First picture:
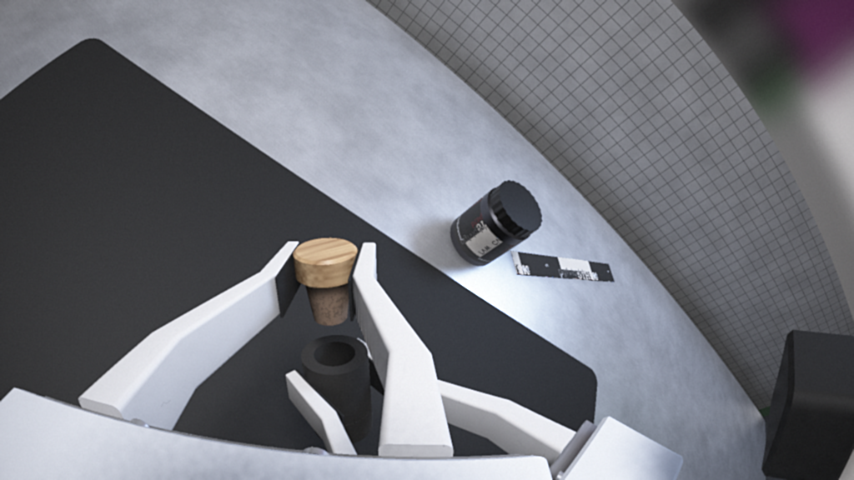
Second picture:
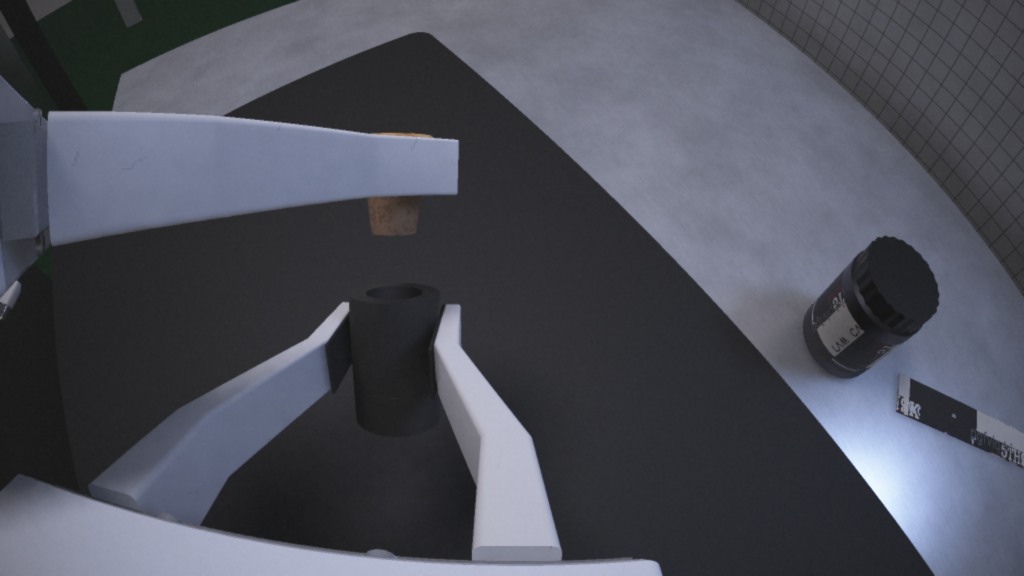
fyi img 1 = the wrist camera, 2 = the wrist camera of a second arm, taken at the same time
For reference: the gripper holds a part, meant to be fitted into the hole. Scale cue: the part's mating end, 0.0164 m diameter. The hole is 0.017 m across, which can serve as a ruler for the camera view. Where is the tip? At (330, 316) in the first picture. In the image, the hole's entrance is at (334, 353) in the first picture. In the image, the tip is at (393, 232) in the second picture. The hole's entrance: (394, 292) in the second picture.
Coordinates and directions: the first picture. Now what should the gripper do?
It's lined up and straight, so slide it straight in.
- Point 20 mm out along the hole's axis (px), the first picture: (330, 311)
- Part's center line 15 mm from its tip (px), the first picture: (327, 281)
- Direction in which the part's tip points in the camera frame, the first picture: [-0.02, 0.93, 0.35]
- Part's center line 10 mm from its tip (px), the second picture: (393, 198)
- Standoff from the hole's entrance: 18 mm
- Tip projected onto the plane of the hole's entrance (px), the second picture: (394, 292)
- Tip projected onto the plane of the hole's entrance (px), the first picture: (334, 353)
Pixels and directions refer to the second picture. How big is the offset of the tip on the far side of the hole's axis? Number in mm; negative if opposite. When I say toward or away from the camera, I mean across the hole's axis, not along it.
0
